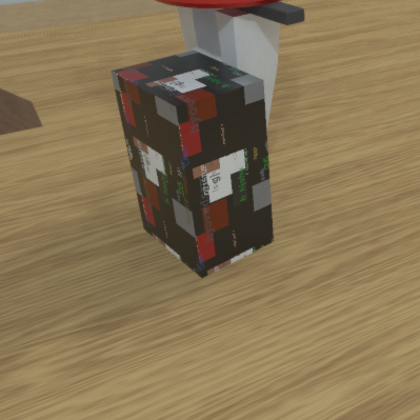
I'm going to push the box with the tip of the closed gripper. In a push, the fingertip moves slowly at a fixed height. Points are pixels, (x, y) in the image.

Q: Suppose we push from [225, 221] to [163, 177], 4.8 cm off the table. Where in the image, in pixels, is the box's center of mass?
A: [197, 162]

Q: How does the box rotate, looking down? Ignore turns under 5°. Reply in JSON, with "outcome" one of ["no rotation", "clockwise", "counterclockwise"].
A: {"outcome": "clockwise"}
